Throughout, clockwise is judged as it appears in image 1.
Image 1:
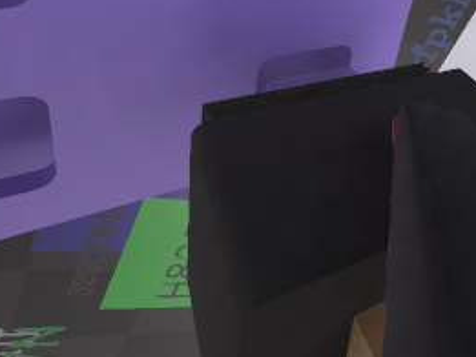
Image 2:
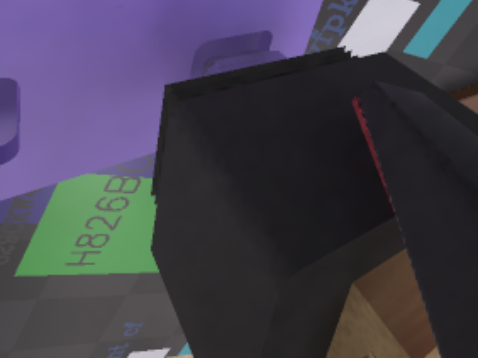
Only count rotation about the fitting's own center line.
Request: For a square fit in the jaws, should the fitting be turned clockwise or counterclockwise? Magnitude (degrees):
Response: 5.6 degrees clockwise
